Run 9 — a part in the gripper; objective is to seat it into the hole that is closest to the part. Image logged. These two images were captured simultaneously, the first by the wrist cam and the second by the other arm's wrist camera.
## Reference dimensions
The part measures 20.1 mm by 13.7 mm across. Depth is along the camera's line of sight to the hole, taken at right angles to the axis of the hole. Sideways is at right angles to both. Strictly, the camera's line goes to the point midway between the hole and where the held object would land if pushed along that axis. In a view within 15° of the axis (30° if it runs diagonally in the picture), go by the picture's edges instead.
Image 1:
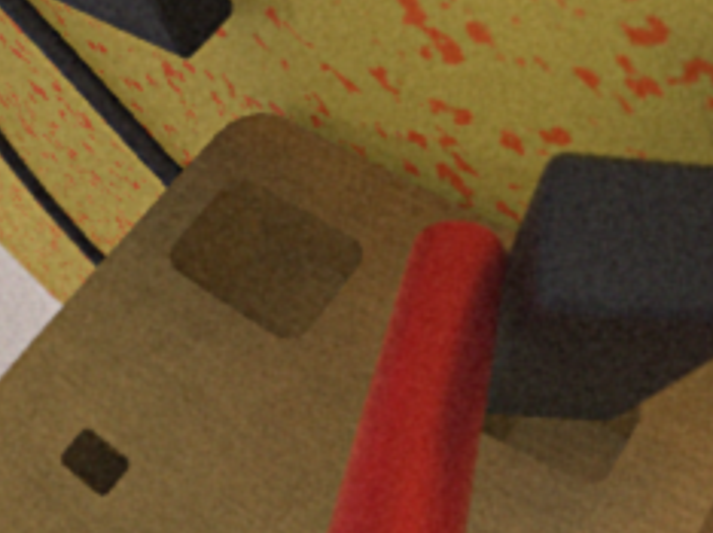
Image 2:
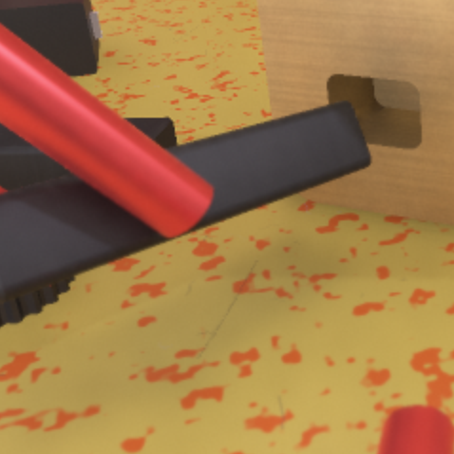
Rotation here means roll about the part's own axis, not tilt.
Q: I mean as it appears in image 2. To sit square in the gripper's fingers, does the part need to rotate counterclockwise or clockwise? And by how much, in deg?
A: 1.2° counterclockwise

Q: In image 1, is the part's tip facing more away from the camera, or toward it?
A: Away

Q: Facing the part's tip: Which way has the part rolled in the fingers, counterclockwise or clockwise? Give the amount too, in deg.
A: 1.2° counterclockwise
